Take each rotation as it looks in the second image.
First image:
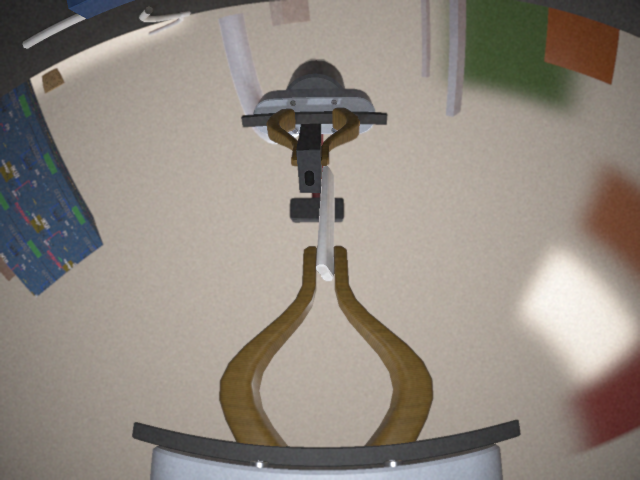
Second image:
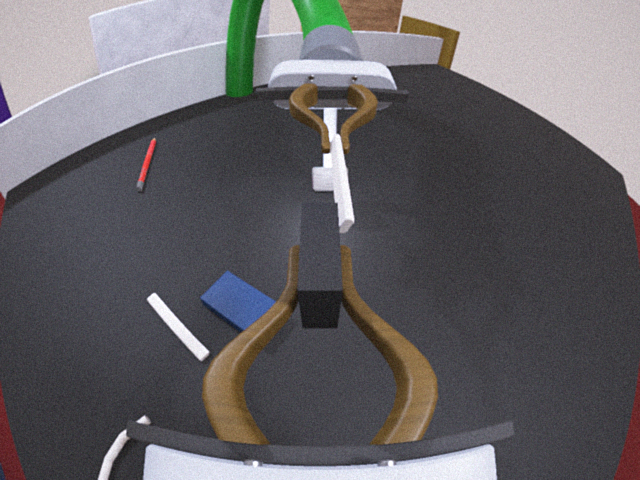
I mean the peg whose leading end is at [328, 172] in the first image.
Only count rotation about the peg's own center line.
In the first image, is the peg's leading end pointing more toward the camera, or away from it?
Away
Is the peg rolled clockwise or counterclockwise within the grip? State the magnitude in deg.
Clockwise, 26.5 degrees
